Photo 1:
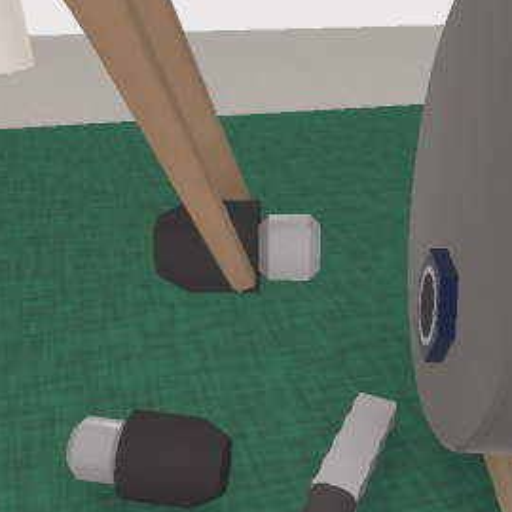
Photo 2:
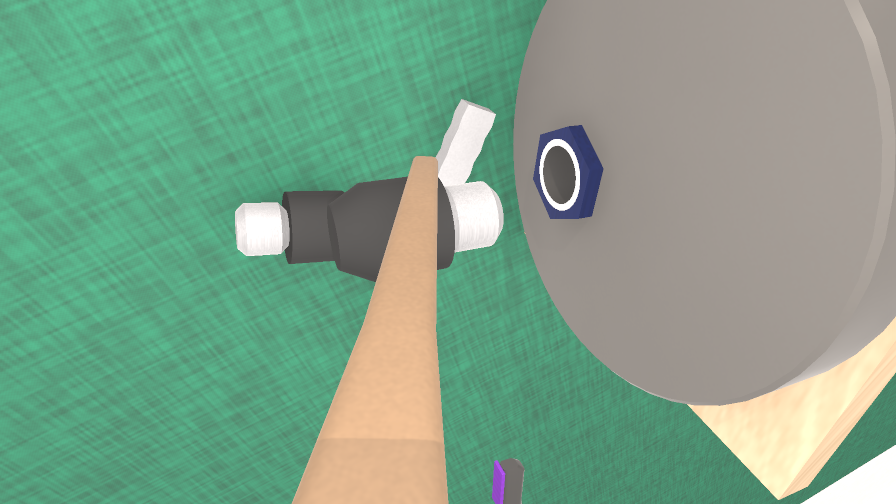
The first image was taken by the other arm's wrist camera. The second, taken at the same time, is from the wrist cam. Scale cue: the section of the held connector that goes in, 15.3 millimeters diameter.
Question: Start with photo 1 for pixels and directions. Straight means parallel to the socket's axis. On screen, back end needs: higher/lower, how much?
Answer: Higher, 2°
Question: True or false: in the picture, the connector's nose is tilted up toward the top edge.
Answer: True
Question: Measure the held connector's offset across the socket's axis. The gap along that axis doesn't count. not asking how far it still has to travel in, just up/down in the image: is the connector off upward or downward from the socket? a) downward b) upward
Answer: b
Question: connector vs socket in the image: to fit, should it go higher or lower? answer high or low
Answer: low
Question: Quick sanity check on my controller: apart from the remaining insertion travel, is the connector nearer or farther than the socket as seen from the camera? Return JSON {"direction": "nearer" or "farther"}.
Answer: {"direction": "nearer"}
